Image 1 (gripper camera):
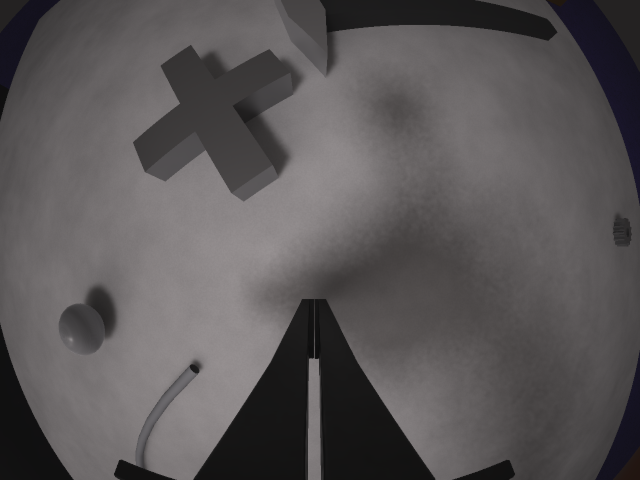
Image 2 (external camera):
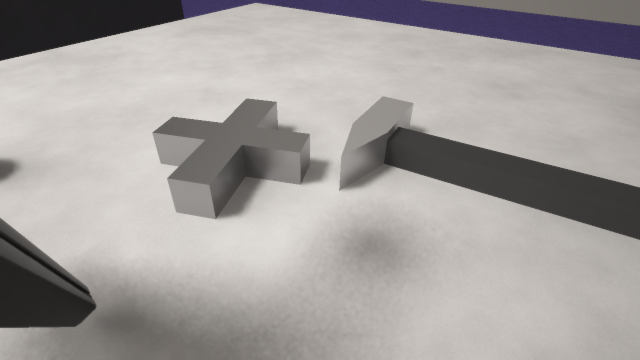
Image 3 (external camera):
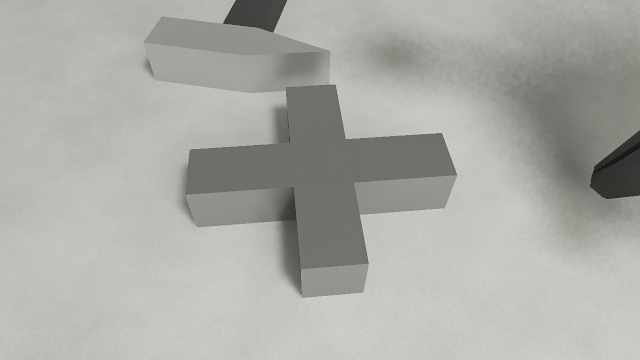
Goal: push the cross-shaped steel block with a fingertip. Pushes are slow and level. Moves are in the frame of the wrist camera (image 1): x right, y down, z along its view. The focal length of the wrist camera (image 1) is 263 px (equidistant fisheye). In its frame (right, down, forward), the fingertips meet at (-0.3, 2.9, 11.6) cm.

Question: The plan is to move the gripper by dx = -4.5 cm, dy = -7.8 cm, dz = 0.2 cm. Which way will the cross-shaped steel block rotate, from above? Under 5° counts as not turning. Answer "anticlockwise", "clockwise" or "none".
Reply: none

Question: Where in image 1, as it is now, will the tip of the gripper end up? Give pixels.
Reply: (223, 141)

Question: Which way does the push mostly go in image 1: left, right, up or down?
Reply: up
